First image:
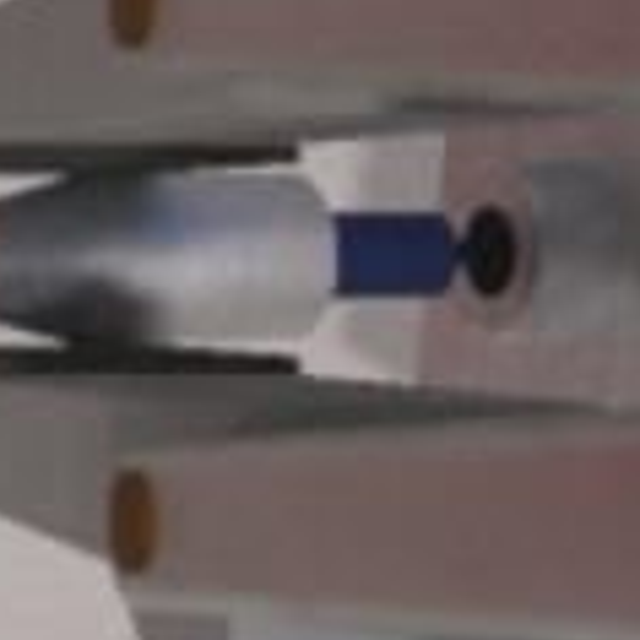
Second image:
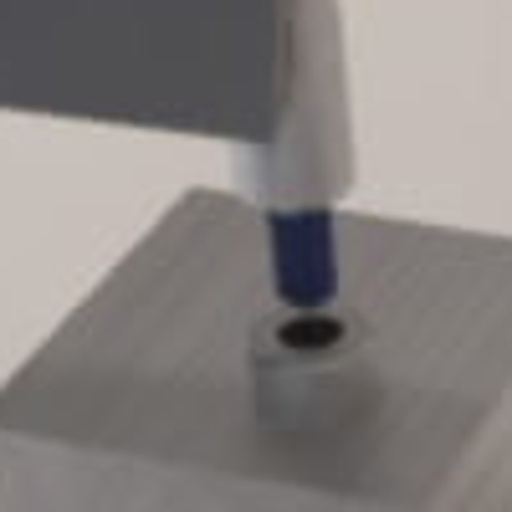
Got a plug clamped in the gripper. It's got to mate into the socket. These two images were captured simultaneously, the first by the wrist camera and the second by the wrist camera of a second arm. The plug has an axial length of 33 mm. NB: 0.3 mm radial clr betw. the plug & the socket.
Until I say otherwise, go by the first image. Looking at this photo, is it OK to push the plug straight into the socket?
Yes. It's lined up and straight, so push it straight in.
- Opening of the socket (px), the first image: (489, 251)
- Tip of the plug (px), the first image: (443, 254)
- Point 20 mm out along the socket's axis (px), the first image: (211, 256)
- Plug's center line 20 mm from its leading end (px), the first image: (162, 258)
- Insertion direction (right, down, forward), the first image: [0.94, -0.01, 0.33]
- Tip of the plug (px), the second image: (307, 297)
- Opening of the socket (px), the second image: (310, 332)
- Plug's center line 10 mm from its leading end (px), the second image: (296, 192)
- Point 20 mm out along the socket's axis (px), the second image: (287, 119)
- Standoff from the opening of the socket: 3.4 mm
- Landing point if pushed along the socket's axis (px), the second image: (311, 332)
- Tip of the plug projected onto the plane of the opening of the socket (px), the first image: (489, 253)
